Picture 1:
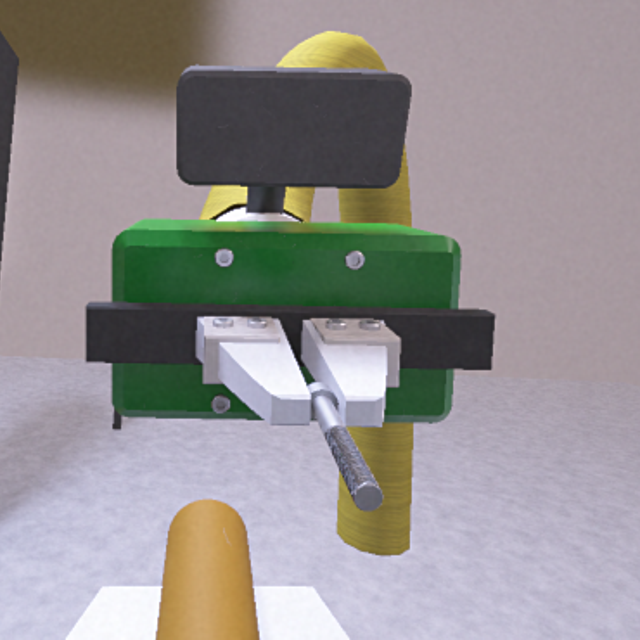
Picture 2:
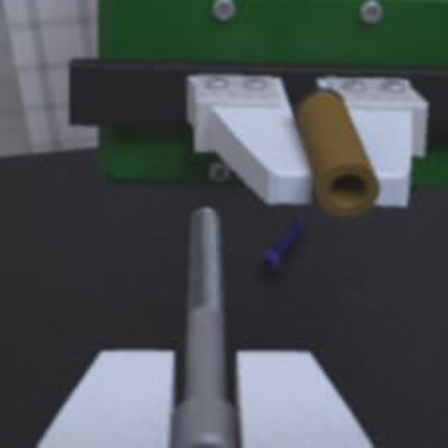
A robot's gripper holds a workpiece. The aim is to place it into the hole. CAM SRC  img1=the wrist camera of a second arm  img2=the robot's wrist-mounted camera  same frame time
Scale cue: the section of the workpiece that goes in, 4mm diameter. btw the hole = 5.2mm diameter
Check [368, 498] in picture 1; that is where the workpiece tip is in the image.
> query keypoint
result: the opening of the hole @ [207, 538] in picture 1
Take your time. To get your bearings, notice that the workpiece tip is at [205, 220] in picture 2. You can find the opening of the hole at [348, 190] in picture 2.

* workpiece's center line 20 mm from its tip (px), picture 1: [332, 426]

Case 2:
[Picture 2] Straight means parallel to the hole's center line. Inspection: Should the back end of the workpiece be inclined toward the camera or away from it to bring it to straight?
The back end should be inclined 3° away from the camera.

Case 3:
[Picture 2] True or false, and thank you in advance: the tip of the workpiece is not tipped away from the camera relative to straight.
False
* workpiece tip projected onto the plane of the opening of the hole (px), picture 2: [205, 184]

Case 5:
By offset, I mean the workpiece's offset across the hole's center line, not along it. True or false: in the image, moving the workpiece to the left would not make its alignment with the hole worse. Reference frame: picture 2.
False
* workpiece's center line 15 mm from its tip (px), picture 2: [205, 308]
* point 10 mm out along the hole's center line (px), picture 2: [365, 239]

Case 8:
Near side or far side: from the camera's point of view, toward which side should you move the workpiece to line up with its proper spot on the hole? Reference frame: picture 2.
Far side

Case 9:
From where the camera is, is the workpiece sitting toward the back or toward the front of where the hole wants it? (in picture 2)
front
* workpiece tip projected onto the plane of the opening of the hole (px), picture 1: [388, 534]
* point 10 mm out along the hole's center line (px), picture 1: [207, 492]
